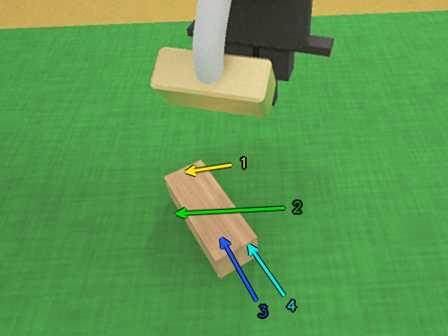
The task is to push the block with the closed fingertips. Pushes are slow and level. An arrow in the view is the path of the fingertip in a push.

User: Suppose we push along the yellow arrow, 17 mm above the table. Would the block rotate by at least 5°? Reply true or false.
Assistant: true
